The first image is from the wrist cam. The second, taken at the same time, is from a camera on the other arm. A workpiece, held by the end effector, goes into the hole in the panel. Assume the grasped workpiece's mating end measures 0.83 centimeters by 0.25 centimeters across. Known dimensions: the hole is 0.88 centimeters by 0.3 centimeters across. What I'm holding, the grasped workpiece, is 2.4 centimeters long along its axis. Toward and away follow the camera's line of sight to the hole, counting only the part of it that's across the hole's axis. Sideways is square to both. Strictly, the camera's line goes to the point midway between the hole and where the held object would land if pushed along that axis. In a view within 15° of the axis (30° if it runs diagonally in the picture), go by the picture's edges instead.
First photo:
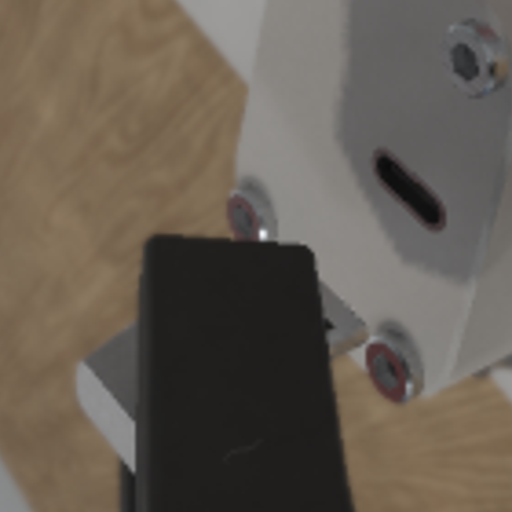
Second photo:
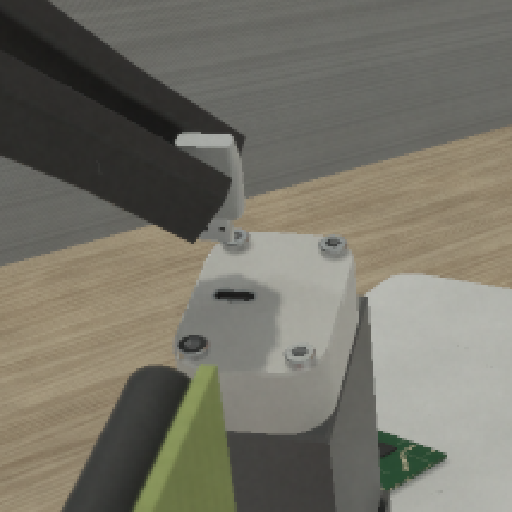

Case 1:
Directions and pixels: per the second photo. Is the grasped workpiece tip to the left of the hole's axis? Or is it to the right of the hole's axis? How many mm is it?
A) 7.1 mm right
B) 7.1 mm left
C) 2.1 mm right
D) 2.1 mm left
D

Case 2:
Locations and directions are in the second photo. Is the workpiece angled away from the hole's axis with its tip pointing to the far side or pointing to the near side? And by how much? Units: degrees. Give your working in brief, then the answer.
If it were straight, the workpiece would be seen about 53° from end-on
It's seen about 57° from end-on
Its back end leans 57 - 53 = 4° to the far side, so its tip points to the near side
Answer: near side, 4°

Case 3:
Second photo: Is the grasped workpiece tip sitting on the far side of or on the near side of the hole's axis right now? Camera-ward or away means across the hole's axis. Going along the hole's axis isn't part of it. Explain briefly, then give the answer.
The second photo: tip at x=216, y=238, hole at x=234, y=295
The first photo: tip at x=340, y=307, hole at x=408, y=189
Let g be the gap along the axis, d the offset away from the second photo's camera, and s the offset to the right in the second photo
s ≈ -2.1 mm
In the second photo it looks 12.7 mm out along the axis: 0.78 g + 0.63 d = 12.7
In the first photo it looks 6.9 mm across the axis (down is positive): 0.82 d - 0.57 s = 6.9
Solving: g = 10.7 mm, d = 7.0 mm
Answer: far side

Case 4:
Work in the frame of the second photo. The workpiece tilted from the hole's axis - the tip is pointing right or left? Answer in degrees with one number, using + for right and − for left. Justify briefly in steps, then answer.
Tip at x=216, y=238
20 mm back along its center line: x=206, y=158
If it were straight, that would be at x=204, y=161
The difference has a component of 2.2 px right
At about 4.91 px/mm, that's 2.2 / 4.91 = 0.4 mm
Its back end leans asin(0.4 / 20) = 1° that way, so its tip points left
Answer: -1
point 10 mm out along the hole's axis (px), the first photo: x=327, y=224
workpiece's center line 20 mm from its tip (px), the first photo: x=158, y=401
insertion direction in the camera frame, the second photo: [-0.01, 0.76, 0.65]
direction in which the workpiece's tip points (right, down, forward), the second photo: [-0.02, 0.79, 0.61]
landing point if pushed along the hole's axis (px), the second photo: x=221, y=277
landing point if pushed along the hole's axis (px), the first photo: x=426, y=266
